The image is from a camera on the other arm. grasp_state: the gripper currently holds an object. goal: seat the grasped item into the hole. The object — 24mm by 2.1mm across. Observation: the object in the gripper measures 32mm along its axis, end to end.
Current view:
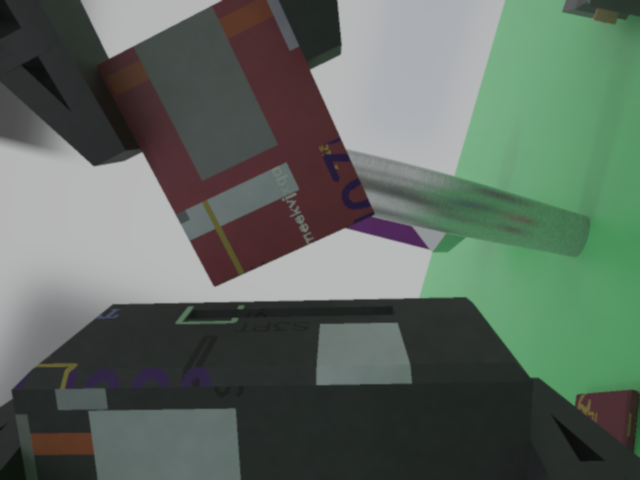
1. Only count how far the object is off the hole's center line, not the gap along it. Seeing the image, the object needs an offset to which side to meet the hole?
The left

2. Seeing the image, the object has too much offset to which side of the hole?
The right

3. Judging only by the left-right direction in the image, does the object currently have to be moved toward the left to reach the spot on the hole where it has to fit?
Yes

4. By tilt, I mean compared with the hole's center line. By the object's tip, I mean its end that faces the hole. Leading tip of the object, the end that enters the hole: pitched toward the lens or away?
Toward the lens

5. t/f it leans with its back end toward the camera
false

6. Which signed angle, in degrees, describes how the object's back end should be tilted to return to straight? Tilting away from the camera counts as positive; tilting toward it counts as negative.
-2°

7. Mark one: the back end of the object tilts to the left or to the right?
left

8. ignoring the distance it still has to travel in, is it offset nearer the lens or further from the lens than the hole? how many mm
further from the lens, 9 mm

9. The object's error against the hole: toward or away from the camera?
Away
